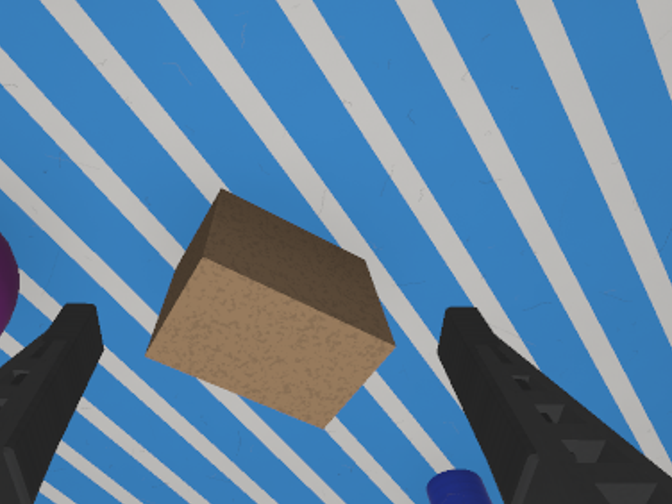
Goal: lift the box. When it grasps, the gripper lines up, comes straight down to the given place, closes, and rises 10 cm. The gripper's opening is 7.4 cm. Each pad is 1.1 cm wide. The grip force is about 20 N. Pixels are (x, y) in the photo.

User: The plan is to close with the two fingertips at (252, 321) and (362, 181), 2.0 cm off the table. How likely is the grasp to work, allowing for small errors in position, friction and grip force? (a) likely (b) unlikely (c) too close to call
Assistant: b
